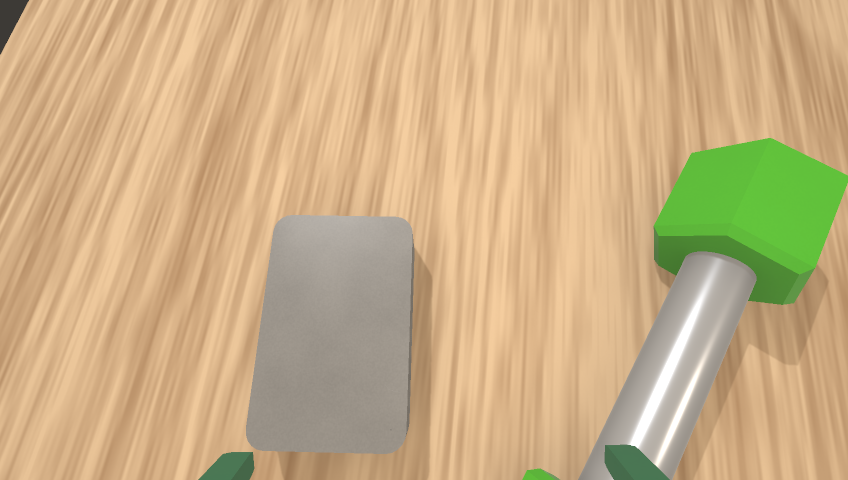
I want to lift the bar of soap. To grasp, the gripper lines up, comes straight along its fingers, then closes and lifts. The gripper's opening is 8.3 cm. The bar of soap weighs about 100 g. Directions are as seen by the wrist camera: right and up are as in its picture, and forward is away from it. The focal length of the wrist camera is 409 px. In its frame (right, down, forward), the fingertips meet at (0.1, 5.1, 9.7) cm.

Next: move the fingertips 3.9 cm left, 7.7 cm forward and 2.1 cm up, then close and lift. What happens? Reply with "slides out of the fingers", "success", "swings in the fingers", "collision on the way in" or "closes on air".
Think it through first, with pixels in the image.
Open fingertips: (238, 314) and (433, 310)
Their height above the table: 0.8 cm
Way in: clear.
The fingers overlap it by 2.1 cm from their tips.
Width at the pads: 5.6 cm
Once gripped, the pads press on it head-on.
Weight: about 100 g
Center of mass: (341, 327)
The pads can hold that.
Answer: success

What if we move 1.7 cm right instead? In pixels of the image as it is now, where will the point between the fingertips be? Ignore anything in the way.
(499, 456)
